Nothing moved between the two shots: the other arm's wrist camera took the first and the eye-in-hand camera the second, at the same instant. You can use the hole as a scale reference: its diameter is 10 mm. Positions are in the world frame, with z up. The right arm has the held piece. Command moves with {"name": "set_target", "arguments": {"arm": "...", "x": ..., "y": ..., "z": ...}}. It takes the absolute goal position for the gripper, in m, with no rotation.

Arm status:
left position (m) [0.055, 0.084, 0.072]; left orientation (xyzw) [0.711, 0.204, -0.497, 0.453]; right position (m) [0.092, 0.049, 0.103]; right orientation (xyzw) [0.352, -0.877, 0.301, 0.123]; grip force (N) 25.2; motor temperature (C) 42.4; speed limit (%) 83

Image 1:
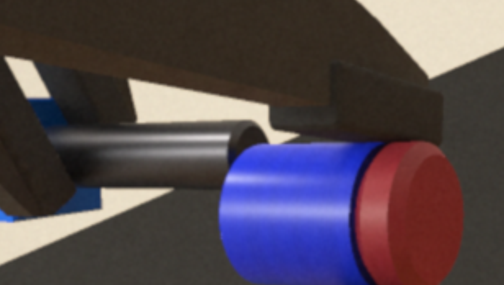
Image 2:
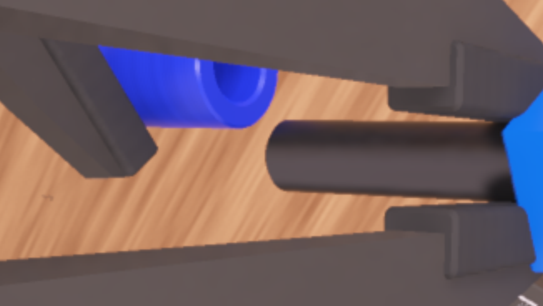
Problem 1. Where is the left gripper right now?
[0.055, 0.084, 0.072]
